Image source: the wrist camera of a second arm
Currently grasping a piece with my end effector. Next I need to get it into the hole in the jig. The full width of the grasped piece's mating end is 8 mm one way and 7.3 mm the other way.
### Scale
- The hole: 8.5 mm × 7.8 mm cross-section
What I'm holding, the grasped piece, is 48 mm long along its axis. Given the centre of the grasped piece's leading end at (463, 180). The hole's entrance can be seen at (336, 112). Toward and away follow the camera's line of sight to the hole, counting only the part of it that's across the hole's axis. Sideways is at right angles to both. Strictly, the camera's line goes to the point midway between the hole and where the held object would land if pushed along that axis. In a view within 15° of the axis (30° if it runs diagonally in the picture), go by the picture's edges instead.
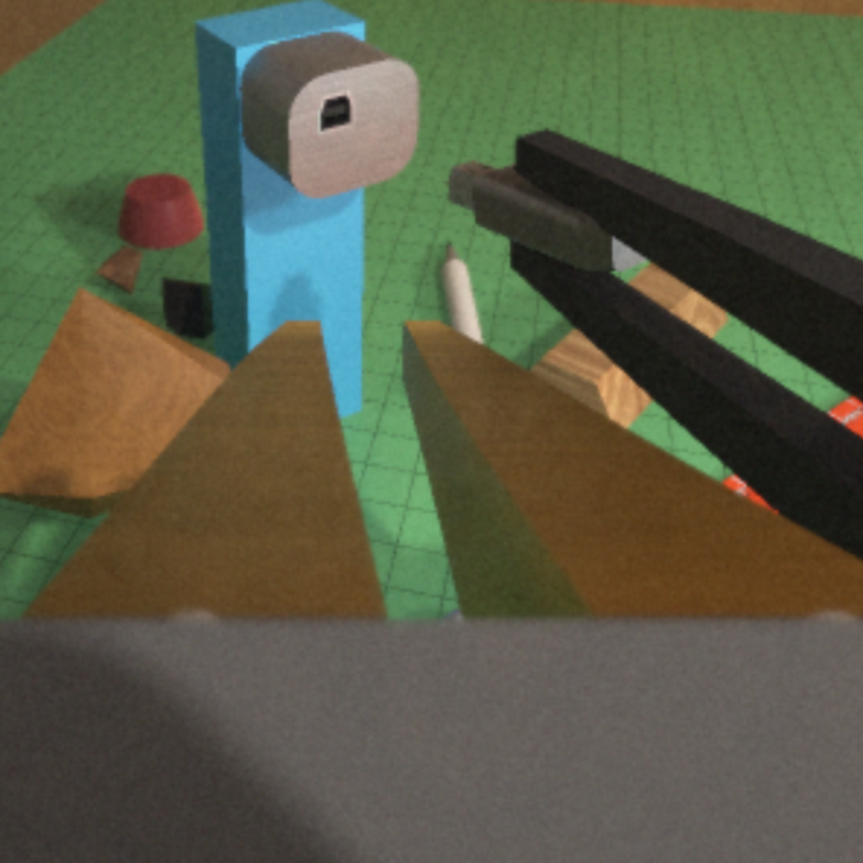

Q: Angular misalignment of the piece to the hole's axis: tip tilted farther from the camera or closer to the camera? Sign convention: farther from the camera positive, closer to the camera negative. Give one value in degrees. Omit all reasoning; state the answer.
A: +7
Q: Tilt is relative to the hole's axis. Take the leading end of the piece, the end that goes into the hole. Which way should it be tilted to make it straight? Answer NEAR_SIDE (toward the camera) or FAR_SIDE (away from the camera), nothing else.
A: NEAR_SIDE
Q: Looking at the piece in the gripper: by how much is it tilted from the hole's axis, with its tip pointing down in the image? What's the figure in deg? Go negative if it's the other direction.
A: +8
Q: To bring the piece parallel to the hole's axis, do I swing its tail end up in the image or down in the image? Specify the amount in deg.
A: Down, 8 degrees
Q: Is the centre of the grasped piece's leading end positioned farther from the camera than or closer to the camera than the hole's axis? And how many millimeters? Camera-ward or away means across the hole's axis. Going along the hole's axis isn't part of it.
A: Farther, 3 mm
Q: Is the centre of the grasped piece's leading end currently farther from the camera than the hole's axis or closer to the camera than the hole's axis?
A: Farther
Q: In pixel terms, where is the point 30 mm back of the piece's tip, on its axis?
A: (563, 216)
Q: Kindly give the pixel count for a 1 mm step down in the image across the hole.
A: 4.2
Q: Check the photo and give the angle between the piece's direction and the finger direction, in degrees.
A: 11 degrees
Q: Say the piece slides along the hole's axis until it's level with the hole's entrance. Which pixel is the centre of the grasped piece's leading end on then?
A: (350, 109)
